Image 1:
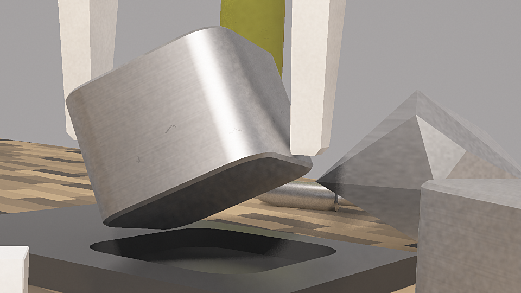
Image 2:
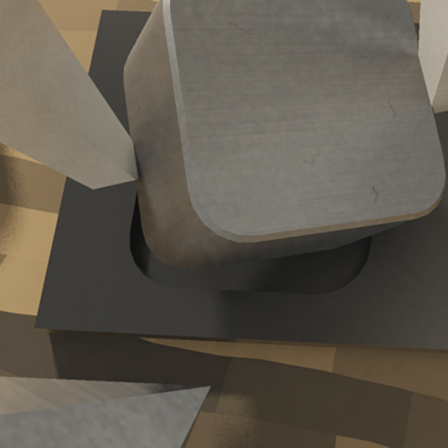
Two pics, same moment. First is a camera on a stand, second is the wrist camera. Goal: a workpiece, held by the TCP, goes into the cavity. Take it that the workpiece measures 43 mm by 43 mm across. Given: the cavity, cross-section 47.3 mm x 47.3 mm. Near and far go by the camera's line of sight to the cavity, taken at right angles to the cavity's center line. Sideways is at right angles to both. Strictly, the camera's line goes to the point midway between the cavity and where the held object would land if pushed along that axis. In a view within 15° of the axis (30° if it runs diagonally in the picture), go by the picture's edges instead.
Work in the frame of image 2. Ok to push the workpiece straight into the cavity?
No. Tilt the workpiece's top 24° left and 15° away from the camera, pivoting on its bottom. Turn it 16° clockwise, as seen from its top. Then slide it straight in.
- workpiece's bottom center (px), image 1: (214, 196)
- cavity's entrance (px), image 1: (215, 248)
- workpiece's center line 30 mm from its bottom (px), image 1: (174, 81)
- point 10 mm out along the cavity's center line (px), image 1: (216, 206)
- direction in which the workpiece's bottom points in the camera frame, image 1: [0.33, 0.92, -0.23]
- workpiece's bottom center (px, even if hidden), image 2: (248, 145)
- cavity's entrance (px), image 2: (257, 172)
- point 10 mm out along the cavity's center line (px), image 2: (250, 155)
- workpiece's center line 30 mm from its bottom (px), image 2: (312, 93)
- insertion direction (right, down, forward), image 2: [0.00, 0.39, 0.92]
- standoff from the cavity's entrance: 12.3 mm
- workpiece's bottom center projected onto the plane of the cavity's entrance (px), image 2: (258, 166)
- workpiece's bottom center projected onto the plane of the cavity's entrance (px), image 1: (212, 248)

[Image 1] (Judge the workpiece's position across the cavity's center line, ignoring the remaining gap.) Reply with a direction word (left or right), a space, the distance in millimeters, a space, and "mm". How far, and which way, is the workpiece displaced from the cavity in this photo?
left 0.8 mm

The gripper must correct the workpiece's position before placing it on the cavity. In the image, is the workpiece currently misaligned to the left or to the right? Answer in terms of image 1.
To the left
